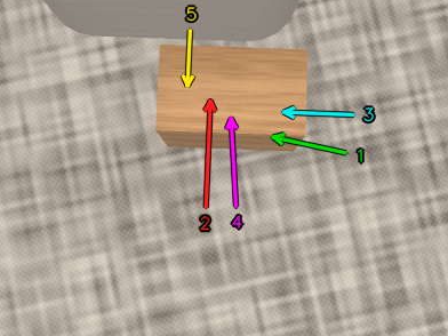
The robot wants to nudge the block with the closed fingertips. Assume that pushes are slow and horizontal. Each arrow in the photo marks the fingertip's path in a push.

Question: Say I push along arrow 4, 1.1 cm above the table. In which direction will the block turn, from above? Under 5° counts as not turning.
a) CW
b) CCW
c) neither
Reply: c
